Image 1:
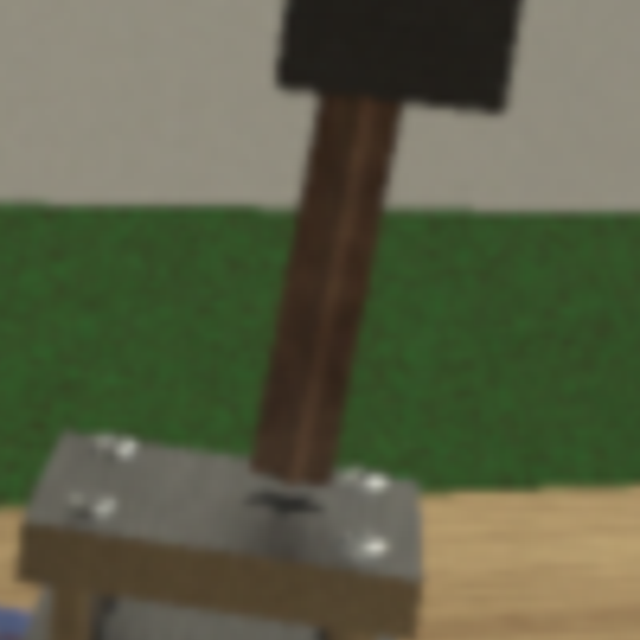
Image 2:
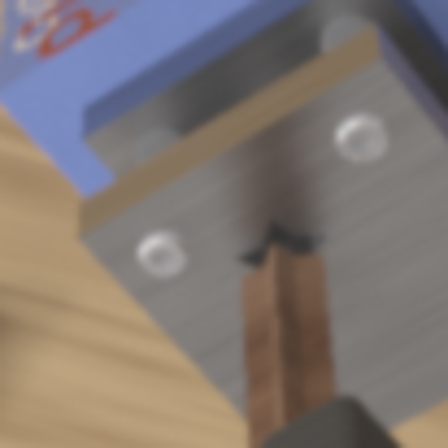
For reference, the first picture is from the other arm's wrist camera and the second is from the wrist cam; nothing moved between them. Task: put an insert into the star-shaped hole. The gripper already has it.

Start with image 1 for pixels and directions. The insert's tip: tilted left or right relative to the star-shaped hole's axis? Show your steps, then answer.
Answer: Tip at (288, 477)
30 mm back along its center line: (347, 167)
If it were straight, that would be at (331, 163)
The difference has a component of 17.1 px right
At about 11.15 px/mm, that's 17.1 / 11.15 = 1.5 mm
Its rear end leans asin(1.5 / 30) = 3° that way, so its tip points left
Answer: left
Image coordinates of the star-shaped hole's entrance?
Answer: (284, 502)
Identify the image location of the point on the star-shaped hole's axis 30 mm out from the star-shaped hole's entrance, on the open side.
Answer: (327, 189)
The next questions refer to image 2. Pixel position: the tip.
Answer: (286, 274)
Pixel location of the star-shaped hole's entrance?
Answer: (285, 258)
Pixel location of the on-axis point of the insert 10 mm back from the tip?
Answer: (290, 340)
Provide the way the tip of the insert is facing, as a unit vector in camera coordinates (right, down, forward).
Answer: [0.01, -0.55, 0.83]
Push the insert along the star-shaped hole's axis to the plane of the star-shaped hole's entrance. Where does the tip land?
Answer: (285, 258)
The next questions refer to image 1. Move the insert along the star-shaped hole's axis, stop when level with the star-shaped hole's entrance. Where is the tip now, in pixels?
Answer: (285, 502)
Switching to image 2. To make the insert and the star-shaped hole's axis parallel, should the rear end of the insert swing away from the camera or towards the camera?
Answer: away
